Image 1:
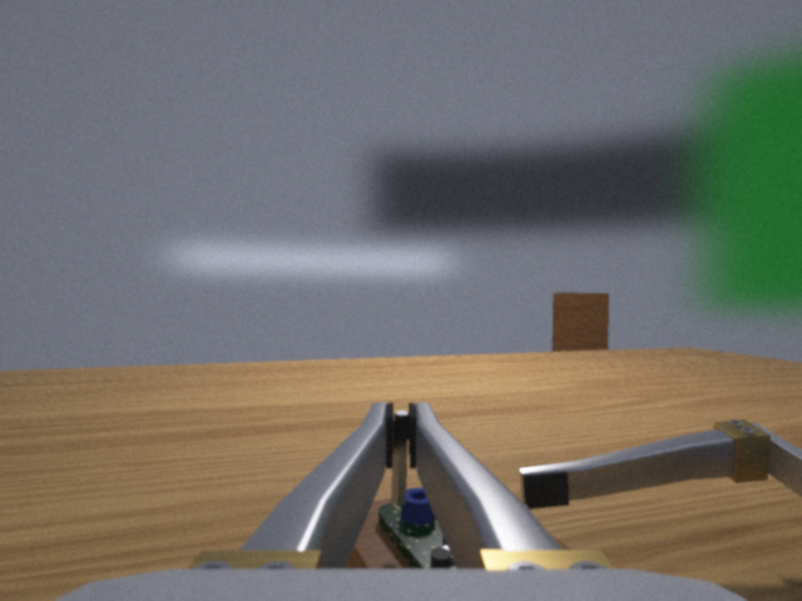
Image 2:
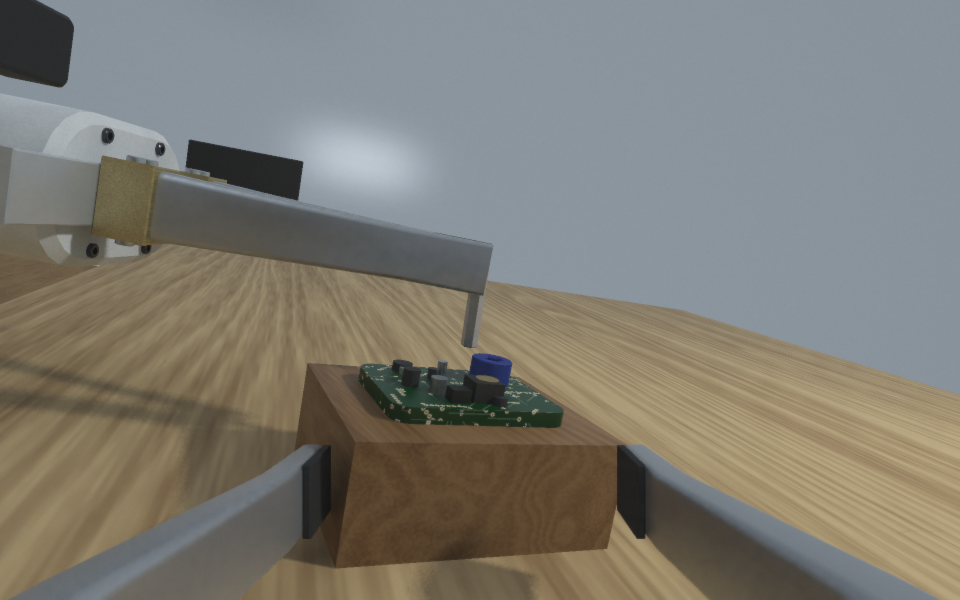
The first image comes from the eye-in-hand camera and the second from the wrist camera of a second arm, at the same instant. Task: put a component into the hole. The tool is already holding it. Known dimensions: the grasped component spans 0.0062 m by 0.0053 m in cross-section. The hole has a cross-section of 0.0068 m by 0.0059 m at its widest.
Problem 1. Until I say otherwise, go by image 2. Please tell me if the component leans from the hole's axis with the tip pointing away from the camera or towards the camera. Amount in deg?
Away, 1.4°

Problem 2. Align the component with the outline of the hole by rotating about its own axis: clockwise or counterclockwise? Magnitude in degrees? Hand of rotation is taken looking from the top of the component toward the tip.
Counterclockwise, 3.3°

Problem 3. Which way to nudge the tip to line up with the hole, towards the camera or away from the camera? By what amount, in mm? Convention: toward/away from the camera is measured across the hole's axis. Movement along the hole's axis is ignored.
Towards, 7.8 mm

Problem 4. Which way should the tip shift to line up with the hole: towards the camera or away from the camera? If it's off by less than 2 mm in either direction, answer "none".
Towards
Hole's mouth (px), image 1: (418, 495)
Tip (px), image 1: (398, 502)
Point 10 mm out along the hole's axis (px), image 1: (419, 470)
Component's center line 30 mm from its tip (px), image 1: (401, 425)
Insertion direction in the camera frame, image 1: [-0.01, 1.00, 0.02]
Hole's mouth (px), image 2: (492, 358)
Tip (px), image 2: (468, 346)
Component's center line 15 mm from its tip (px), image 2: (474, 305)
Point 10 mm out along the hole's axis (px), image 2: (497, 330)
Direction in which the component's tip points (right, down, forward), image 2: [-0.15, 0.98, 0.14]
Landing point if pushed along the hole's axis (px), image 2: (468, 349)
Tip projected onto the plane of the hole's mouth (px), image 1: (398, 505)

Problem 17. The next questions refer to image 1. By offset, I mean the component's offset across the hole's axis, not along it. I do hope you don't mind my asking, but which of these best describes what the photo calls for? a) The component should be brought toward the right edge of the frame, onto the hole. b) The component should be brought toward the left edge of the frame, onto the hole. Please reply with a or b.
a

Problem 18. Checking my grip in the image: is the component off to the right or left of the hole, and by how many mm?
Left, 7.9 mm
